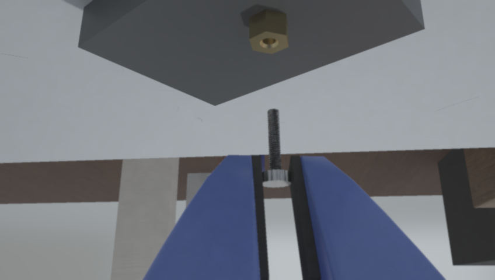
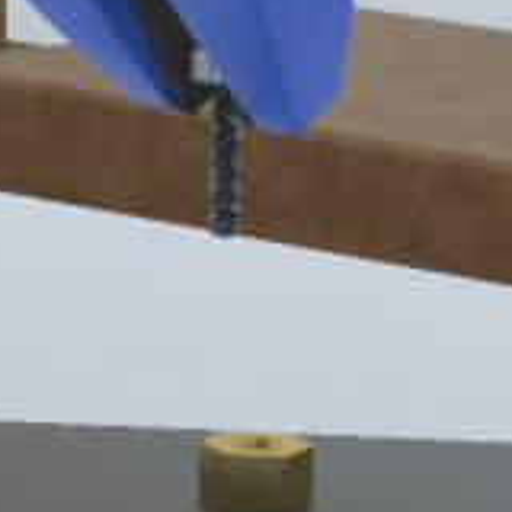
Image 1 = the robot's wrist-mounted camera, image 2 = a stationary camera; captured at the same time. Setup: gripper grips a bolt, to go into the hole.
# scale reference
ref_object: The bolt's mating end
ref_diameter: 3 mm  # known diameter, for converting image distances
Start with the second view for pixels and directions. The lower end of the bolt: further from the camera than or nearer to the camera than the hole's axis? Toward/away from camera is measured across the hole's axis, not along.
Nearer
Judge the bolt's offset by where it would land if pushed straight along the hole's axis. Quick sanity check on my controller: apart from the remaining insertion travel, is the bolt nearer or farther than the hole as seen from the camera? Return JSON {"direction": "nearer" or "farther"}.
{"direction": "nearer"}
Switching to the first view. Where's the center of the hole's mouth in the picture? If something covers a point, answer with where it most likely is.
(269, 43)
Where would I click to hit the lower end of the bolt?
(273, 110)
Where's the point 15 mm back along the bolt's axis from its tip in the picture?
(275, 169)
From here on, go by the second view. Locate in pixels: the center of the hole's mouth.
(257, 443)
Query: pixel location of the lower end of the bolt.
(224, 235)
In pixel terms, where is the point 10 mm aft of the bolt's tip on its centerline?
(225, 136)
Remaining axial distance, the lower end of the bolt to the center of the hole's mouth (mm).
22 mm
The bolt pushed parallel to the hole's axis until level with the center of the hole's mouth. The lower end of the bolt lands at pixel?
(217, 451)
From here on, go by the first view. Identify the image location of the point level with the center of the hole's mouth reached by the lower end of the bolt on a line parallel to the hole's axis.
(271, 31)
